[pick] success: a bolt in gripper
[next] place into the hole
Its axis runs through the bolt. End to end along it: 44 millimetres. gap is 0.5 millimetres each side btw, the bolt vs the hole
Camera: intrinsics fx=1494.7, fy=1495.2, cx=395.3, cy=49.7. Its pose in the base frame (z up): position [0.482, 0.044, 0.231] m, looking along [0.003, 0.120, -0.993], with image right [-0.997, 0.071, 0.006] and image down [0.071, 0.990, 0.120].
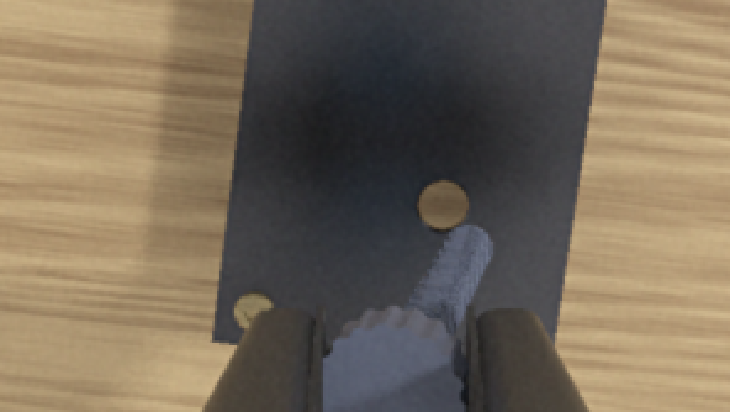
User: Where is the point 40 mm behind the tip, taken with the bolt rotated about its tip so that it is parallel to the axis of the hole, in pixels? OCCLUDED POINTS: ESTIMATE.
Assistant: [492, 352]
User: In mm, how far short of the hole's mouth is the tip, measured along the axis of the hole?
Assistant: Unclear when looking along the axis: about 15 to 36 mm. A look from the side would help.
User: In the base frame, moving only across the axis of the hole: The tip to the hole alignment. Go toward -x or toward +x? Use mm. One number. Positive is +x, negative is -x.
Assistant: 2.2
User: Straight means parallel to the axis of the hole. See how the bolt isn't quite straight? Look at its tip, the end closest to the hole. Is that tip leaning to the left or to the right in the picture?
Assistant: Right
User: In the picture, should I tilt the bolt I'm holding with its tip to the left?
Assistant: Yes
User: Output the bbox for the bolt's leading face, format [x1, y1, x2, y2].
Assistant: [445, 224, 492, 269]
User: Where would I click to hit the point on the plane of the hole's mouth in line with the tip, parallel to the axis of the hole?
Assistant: [458, 198]
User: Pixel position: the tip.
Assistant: [469, 246]
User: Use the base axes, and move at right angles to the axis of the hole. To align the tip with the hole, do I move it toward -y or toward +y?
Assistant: +y
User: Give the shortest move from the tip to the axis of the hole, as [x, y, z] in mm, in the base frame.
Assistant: [2.2, 1.0, 0.0]
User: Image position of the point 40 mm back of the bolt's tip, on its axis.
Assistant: [397, 381]
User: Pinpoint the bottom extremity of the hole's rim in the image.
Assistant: [443, 231]
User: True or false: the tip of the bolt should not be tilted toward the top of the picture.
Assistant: True
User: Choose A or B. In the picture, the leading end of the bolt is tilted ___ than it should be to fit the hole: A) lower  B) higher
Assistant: B
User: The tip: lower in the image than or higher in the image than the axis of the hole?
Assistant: higher
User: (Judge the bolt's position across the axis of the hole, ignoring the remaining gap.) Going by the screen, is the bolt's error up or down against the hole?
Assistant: The error is up on the screen.
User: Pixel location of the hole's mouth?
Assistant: [443, 206]
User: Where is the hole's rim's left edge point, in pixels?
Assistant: [418, 206]
